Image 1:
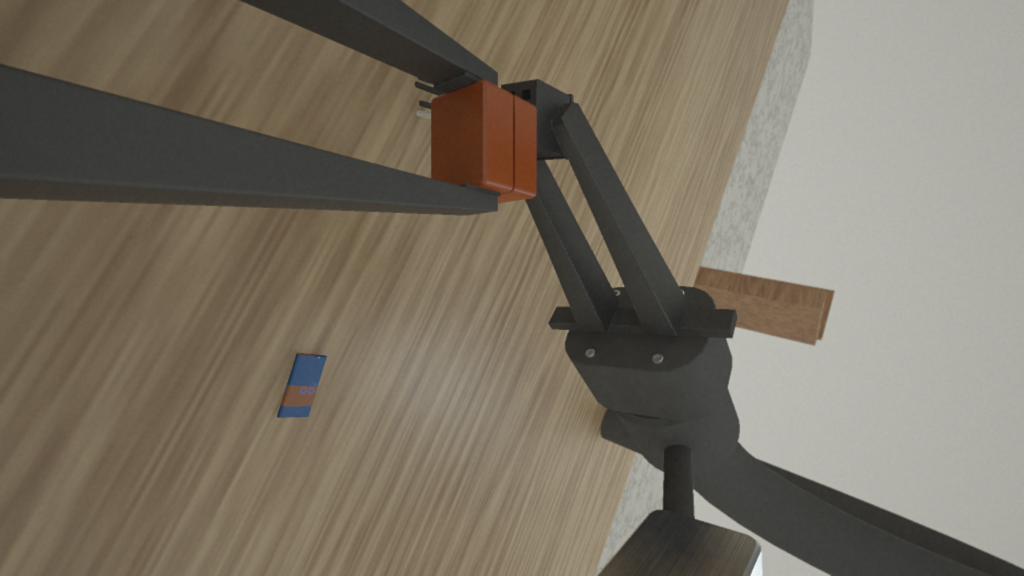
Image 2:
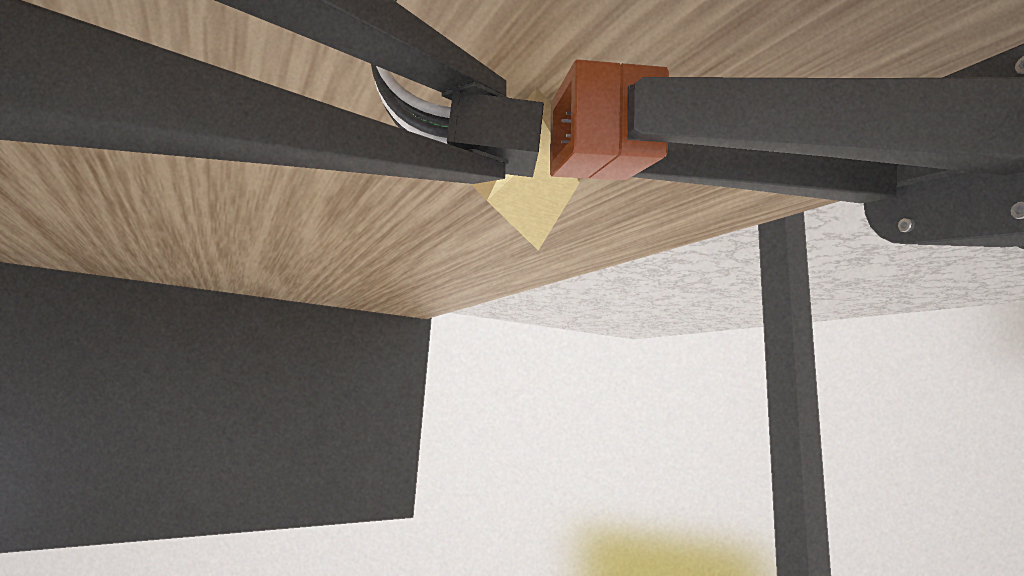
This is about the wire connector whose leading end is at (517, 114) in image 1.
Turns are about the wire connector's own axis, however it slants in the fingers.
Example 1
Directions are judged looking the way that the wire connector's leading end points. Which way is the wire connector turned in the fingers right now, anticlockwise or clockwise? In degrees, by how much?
Anticlockwise, 6°

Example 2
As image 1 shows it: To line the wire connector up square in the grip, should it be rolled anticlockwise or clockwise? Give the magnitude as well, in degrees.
Anticlockwise, 6°

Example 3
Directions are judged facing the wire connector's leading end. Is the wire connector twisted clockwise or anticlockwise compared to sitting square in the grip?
Clockwise

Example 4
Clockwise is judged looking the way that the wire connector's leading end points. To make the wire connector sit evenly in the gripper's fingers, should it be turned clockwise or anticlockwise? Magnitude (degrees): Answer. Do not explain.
Clockwise, 6°
